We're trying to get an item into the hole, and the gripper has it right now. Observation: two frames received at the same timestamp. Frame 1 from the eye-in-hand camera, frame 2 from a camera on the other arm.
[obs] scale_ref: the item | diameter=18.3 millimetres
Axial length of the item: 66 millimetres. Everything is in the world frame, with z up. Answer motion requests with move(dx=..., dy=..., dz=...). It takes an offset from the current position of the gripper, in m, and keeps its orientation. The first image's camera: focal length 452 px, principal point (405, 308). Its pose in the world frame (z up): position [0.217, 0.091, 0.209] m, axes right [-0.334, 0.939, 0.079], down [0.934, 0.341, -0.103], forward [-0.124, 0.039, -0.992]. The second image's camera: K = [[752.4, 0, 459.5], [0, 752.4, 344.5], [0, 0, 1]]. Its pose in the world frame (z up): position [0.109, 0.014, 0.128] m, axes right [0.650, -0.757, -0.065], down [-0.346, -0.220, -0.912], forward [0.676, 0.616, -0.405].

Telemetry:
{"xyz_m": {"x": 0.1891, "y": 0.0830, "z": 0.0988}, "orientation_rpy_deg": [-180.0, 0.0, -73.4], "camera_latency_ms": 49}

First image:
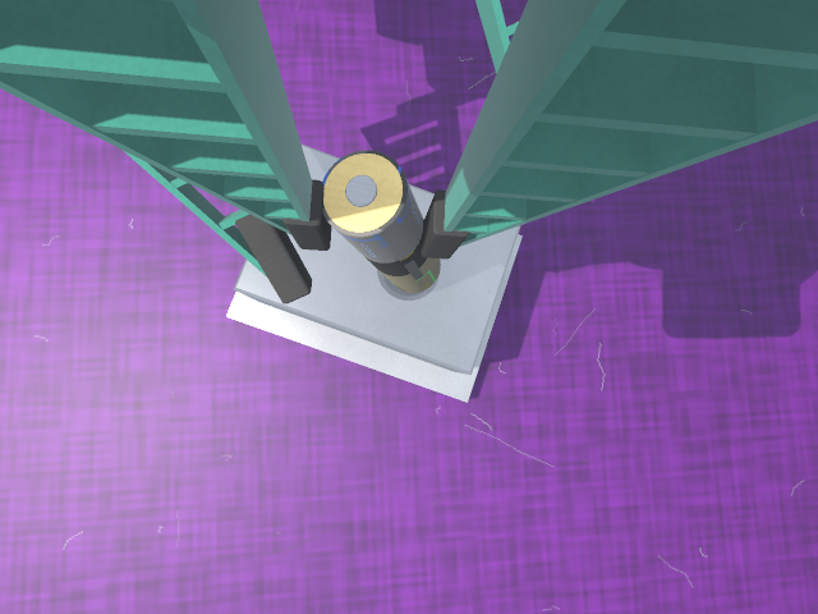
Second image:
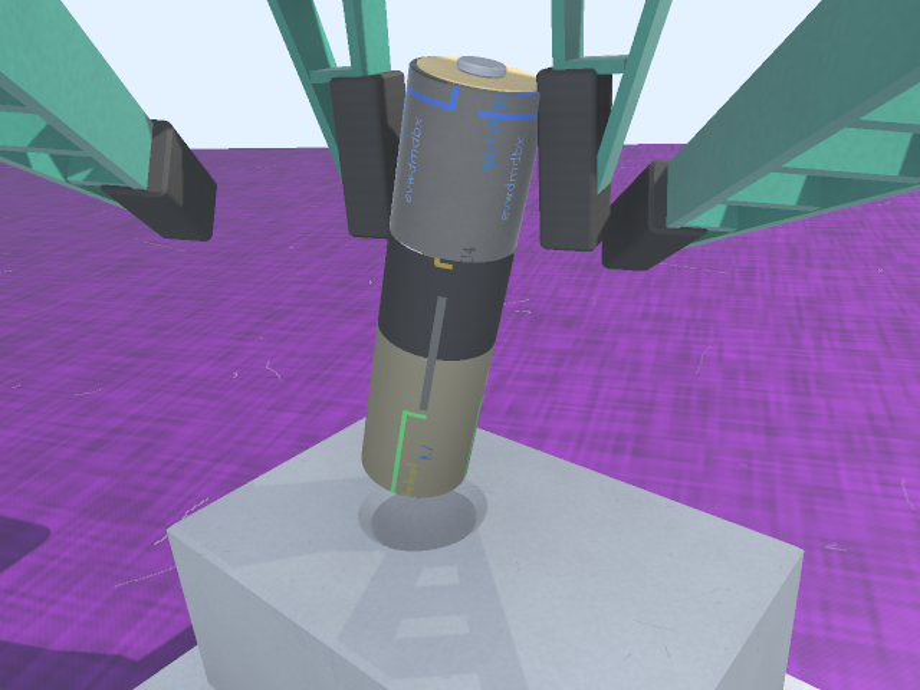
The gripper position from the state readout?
{"x": 0.1891, "y": 0.0830, "z": 0.0988}
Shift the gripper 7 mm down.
move(dx=0.0000, dy=0.0000, dz=-0.0070)
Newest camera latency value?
49 ms
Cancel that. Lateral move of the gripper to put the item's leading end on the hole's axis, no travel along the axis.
move(dx=-0.0003, dy=-0.0012, dz=0.0000)
